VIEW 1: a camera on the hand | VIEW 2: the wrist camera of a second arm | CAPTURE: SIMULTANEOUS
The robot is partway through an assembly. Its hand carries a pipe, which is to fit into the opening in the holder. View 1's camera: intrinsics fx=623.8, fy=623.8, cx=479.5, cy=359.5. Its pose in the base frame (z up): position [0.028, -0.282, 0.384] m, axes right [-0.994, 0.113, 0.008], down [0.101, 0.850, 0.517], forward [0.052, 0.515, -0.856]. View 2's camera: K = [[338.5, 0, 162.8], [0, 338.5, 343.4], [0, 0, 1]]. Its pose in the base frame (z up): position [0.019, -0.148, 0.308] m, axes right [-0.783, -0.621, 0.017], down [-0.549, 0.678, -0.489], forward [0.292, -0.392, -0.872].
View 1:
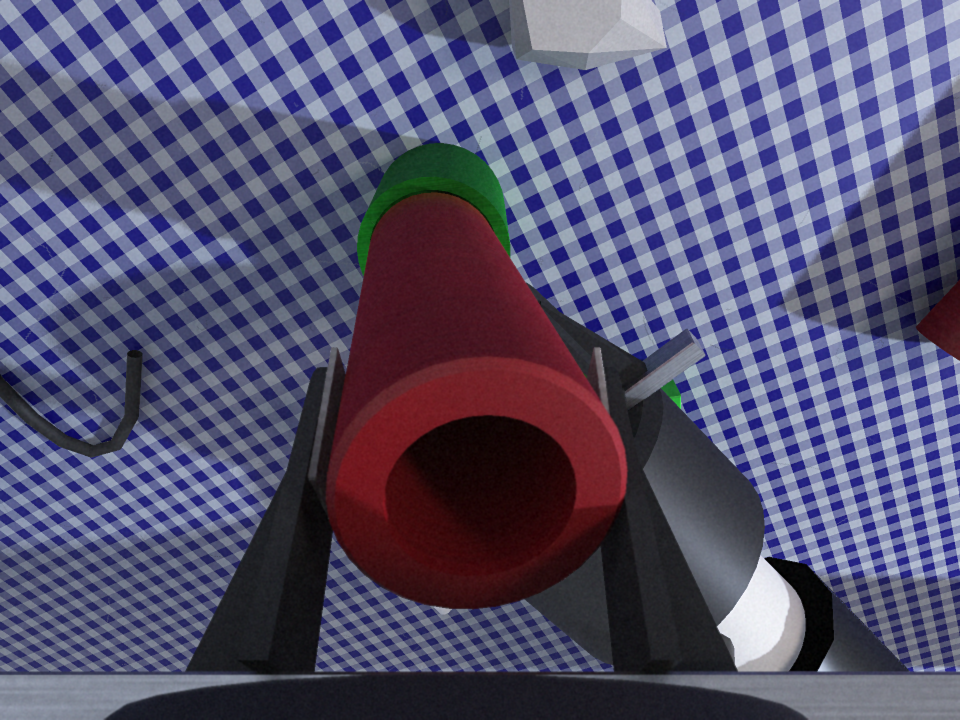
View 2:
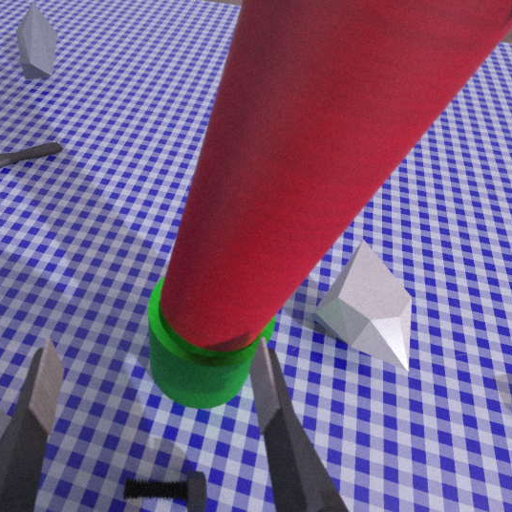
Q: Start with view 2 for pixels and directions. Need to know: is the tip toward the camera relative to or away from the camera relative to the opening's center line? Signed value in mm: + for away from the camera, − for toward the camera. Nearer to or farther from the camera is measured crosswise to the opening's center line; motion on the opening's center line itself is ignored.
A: -0.1
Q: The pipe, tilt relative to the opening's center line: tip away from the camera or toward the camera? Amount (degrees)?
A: 3.1° toward
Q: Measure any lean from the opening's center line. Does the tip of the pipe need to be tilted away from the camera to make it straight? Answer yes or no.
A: yes
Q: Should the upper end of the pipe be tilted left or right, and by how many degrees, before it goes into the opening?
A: Left, 9.0 degrees
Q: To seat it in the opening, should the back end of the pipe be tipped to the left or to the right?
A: left
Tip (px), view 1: (433,258)
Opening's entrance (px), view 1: (434,253)
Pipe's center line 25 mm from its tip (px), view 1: (438,283)
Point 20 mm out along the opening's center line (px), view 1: (429,281)
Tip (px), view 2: (212,304)
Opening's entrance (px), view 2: (211,309)
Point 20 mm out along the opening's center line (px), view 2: (220,271)
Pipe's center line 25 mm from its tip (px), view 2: (239,252)
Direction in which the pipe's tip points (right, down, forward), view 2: [-0.18, 0.49, 0.85]
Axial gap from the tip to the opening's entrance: 3.4 mm
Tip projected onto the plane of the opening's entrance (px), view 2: (211,309)
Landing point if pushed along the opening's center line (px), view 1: (434,254)
